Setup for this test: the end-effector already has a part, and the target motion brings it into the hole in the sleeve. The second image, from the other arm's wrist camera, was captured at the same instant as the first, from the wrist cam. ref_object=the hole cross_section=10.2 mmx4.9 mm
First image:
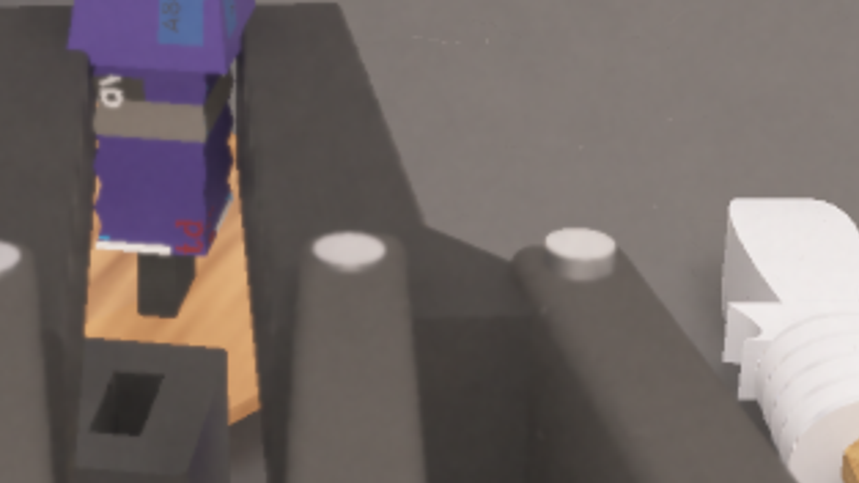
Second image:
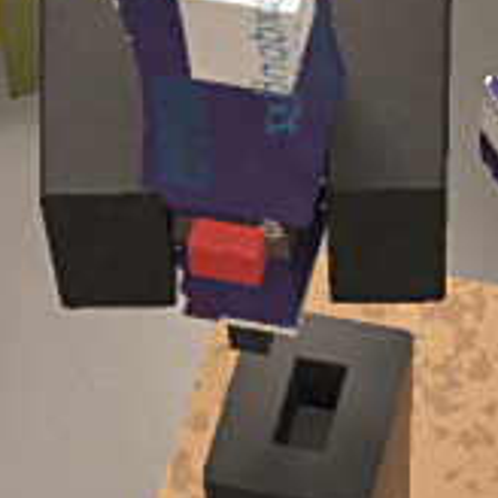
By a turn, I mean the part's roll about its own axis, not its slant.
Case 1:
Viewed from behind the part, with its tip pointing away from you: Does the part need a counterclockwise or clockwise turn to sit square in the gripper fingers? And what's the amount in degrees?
13 deg counterclockwise
